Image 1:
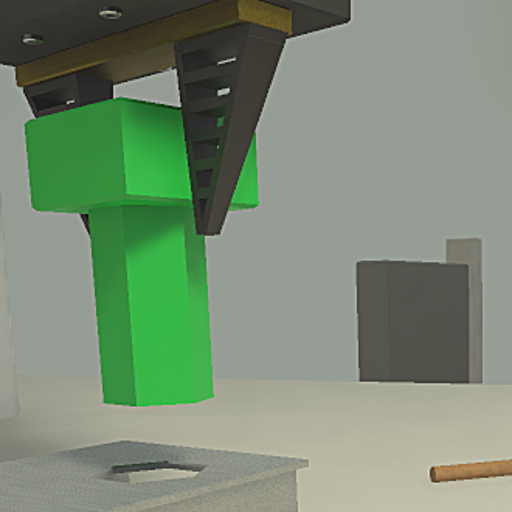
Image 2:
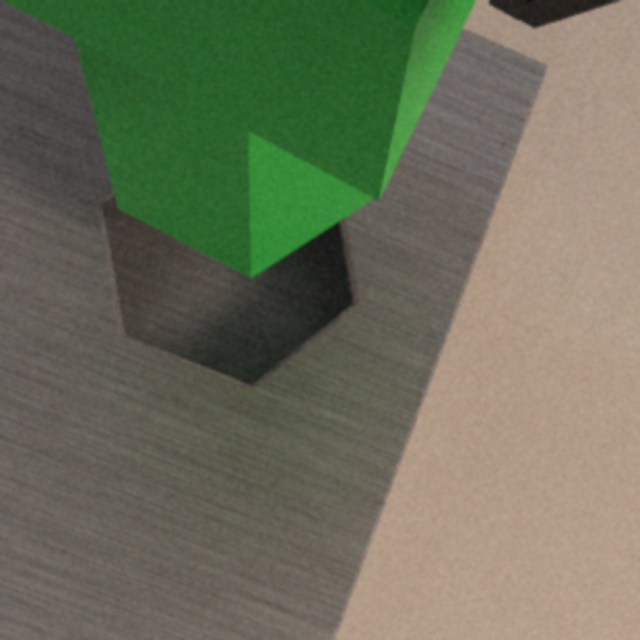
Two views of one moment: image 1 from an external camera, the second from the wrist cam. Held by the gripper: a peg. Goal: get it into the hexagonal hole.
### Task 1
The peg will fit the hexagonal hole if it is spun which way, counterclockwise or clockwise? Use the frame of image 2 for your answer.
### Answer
counterclockwise
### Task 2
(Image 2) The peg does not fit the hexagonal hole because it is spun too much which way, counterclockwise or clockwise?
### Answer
clockwise
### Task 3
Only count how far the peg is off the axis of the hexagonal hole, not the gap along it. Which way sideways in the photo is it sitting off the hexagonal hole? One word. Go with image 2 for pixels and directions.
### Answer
right
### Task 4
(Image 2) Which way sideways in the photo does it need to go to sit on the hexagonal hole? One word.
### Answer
left
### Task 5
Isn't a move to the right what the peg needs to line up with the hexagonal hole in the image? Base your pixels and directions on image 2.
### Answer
No
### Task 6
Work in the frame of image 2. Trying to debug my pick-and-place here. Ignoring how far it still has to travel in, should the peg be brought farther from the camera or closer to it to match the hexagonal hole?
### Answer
Closer
